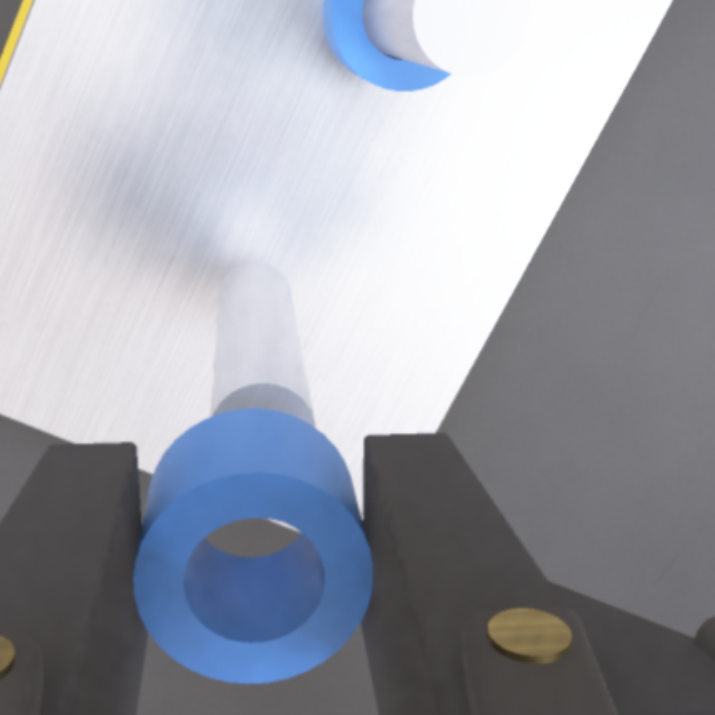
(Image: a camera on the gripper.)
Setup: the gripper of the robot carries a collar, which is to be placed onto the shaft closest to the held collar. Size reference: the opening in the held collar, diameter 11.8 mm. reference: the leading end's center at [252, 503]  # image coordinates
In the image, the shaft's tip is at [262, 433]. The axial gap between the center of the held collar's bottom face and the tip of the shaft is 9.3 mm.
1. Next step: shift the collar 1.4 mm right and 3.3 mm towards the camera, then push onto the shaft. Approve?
Yes. It's already straight, so go ahead.
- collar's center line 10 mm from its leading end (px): [253, 554]
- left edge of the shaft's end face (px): [208, 436]
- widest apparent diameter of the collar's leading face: 206 px
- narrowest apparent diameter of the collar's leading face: 184 px
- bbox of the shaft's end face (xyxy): [208, 383, 316, 482]
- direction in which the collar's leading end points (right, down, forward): [-0.10, -0.30, 0.95]
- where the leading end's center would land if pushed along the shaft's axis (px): [251, 462]
